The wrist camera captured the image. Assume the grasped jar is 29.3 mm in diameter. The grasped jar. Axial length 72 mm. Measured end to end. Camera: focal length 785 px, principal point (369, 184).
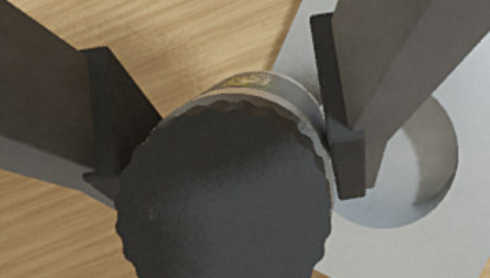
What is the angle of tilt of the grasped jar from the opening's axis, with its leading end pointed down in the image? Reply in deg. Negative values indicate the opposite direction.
-2

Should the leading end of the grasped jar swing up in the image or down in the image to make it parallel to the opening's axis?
Down

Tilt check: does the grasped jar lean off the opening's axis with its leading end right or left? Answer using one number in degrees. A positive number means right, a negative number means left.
-11

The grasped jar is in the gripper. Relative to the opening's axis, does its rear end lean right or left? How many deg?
11° right

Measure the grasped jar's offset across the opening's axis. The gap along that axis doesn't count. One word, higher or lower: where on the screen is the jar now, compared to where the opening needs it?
higher

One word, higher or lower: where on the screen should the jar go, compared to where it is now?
lower

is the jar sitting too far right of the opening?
no

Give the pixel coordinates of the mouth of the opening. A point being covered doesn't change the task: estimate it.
(381, 153)

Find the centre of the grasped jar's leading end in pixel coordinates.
(260, 137)

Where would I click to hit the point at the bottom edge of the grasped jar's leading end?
(262, 194)

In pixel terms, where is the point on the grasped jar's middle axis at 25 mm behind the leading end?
(251, 156)

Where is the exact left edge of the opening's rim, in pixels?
(305, 152)

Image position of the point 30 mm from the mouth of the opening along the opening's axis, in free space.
(363, 173)

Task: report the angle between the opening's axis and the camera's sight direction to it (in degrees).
10

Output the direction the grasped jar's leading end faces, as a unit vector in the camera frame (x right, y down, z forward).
[-0.07, -0.20, 0.98]

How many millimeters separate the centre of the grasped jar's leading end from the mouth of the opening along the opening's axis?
Unclear when looking along the axis: roughly 8 to 28 mm. A side view would settle it.

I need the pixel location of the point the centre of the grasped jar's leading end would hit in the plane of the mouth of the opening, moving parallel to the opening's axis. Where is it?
(274, 132)

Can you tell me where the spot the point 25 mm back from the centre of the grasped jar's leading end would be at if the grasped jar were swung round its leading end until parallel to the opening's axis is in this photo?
(225, 151)
